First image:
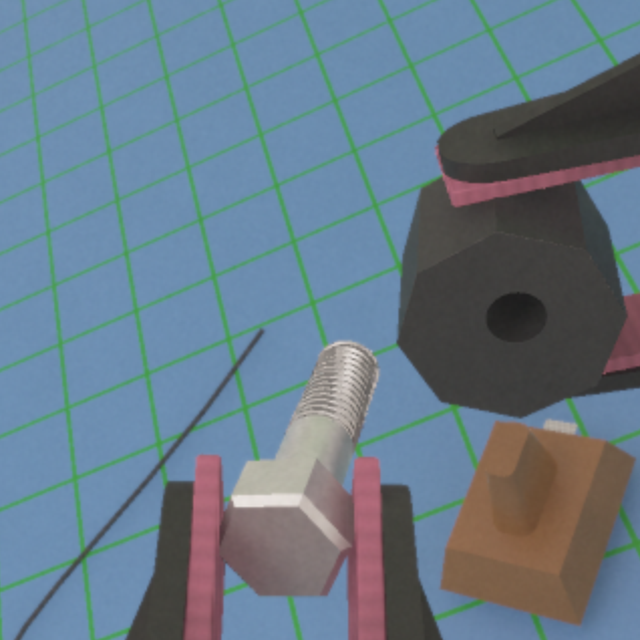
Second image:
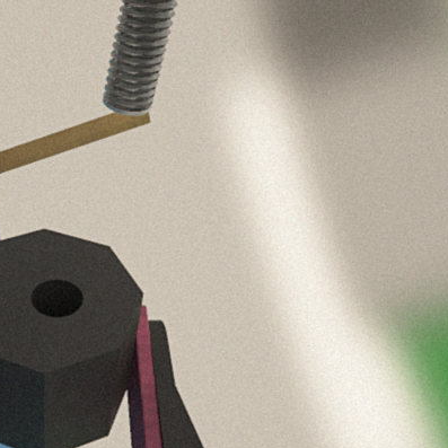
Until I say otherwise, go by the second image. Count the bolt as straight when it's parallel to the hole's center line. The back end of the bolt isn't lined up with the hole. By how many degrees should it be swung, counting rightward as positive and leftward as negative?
-7°
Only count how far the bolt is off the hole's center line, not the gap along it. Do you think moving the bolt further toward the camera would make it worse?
No
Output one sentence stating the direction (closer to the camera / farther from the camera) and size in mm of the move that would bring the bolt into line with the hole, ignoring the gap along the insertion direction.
Move it 20.9 mm closer to the camera.
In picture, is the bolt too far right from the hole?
Yes
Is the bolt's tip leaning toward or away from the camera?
It's leaning toward the camera.
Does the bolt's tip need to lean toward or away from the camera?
It needs to lean away from the camera.
